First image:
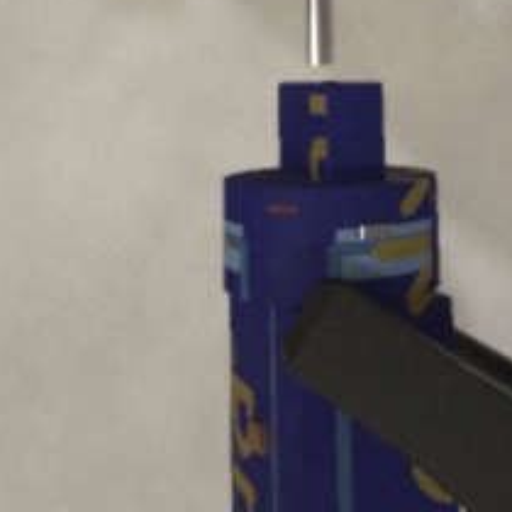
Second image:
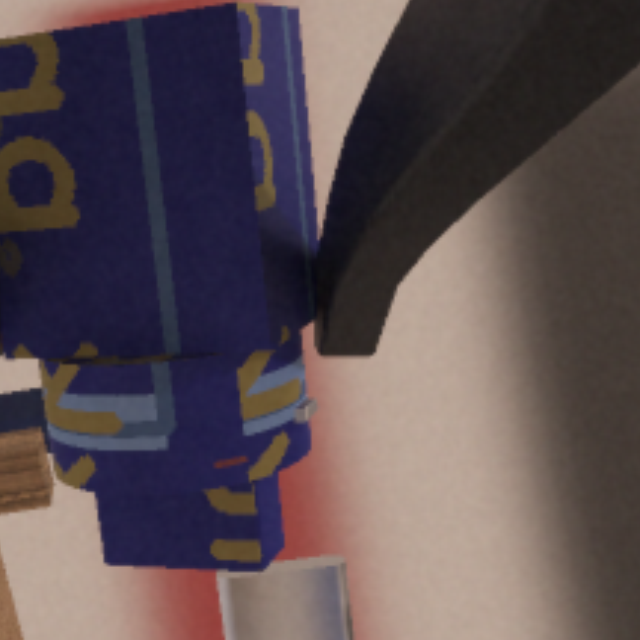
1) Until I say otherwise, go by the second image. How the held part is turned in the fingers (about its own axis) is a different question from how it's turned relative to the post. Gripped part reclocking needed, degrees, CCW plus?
+22°

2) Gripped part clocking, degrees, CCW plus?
-22°

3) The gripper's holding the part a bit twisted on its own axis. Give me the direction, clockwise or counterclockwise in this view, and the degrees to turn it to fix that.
Counterclockwise, 22°

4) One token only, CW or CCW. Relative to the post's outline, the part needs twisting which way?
CCW

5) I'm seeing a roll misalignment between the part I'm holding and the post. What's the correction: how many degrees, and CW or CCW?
22° CCW

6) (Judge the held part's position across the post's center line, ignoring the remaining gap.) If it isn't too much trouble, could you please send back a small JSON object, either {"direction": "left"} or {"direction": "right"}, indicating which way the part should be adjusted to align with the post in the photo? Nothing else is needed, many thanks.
{"direction": "right"}

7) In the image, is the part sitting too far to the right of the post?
No
